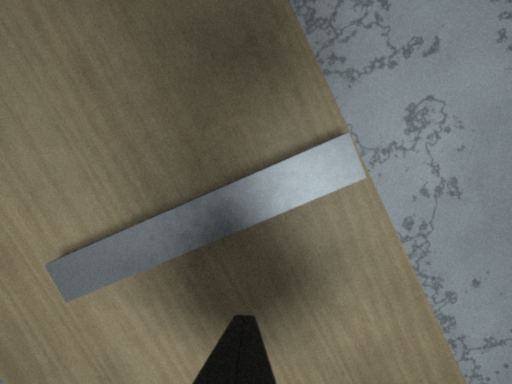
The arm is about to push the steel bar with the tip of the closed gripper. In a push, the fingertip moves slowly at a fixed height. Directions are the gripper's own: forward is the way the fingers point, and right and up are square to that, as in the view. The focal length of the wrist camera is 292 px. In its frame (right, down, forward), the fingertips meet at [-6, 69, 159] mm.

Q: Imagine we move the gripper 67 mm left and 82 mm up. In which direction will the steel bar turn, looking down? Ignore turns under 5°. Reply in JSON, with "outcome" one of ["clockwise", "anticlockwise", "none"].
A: {"outcome": "clockwise"}
